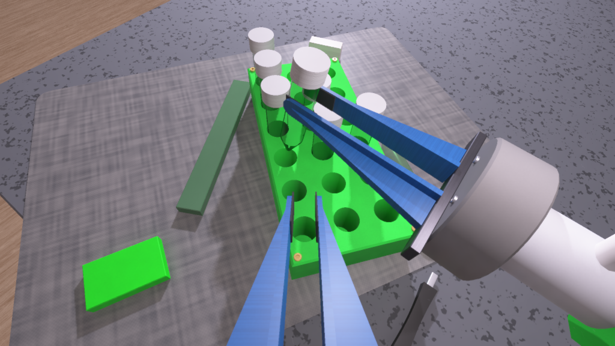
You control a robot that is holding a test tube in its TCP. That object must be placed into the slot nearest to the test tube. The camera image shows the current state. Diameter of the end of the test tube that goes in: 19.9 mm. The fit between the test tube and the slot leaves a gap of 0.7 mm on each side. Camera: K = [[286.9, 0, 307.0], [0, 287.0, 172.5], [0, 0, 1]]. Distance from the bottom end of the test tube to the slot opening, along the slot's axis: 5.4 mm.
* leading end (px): (288, 148)
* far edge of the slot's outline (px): (285, 148)
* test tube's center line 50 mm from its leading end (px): (298, 110)
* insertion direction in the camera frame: [-0.05, 0.53, 0.84]
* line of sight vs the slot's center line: 35 deg
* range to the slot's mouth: 26.1 cm
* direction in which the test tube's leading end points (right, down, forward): [-0.21, 0.51, 0.83]
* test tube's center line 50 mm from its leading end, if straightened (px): (288, 108)
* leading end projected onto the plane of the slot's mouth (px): (288, 152)
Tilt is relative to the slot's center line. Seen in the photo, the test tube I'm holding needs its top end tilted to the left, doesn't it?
Yes
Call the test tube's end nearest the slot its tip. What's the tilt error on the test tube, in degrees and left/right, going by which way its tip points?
9° left
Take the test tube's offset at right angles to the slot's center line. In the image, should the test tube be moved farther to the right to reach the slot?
No
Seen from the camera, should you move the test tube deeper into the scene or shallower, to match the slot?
Shallower
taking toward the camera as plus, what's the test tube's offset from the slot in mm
-5.8 mm
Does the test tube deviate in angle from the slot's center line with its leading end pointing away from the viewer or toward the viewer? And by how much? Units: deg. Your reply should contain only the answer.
away, 1 deg
